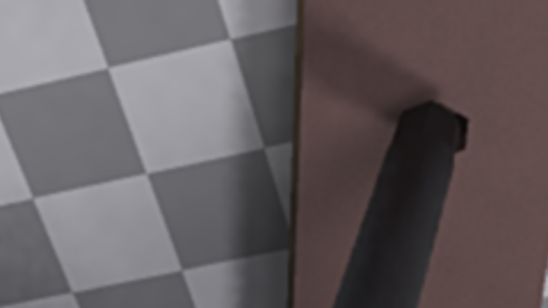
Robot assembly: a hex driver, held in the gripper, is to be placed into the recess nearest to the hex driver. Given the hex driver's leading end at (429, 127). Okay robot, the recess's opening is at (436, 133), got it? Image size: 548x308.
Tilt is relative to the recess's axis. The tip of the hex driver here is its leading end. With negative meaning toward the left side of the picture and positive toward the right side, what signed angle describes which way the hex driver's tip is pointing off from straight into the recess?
+12°
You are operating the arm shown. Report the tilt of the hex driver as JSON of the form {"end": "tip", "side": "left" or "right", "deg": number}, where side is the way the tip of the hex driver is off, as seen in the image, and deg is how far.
{"end": "tip", "side": "right", "deg": 12}
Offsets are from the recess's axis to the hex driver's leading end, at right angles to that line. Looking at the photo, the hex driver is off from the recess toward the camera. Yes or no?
Yes
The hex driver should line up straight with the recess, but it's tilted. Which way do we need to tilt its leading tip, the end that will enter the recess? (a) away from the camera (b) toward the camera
b
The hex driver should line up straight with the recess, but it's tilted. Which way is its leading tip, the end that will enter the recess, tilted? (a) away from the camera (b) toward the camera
a
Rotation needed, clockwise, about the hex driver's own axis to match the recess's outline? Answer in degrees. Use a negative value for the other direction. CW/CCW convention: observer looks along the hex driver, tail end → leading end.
0
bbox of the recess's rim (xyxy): [404, 104, 468, 161]
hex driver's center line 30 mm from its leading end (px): (396, 238)
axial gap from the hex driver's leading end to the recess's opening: 3.9 mm
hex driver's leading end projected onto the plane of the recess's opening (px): (427, 114)
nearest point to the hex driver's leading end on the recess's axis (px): (438, 146)
